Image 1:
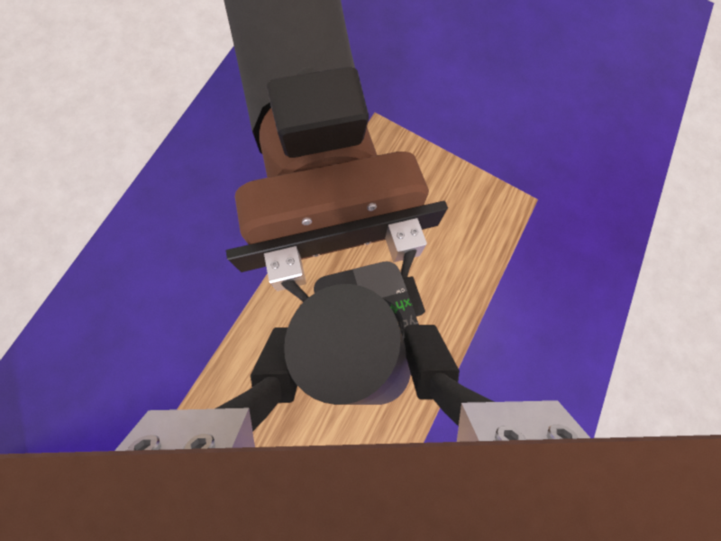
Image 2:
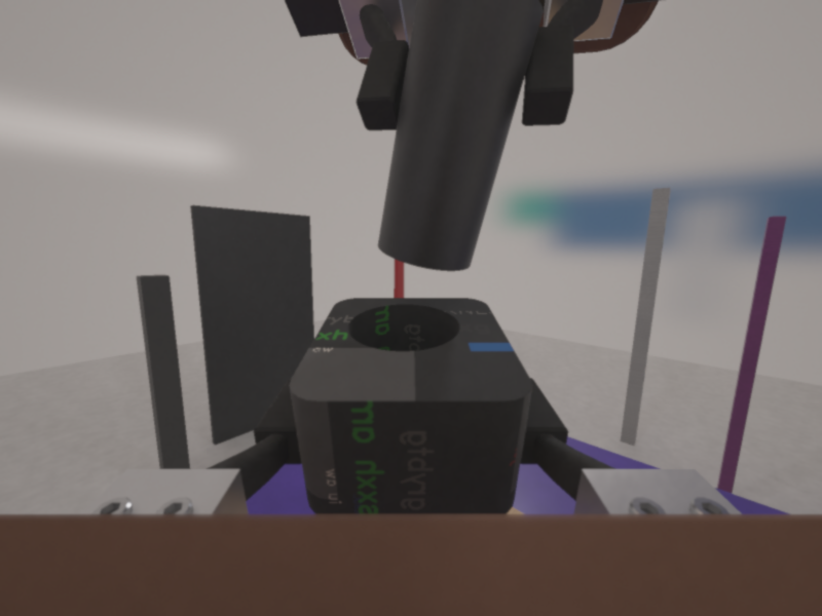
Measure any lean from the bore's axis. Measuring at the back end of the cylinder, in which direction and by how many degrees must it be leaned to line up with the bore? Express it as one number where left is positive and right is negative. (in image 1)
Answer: -12°

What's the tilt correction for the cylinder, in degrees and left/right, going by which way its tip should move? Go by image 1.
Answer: 12° left

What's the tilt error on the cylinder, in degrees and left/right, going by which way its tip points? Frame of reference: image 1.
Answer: 12° right

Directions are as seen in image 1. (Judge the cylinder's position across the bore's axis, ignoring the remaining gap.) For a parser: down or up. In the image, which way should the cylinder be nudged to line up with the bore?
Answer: up
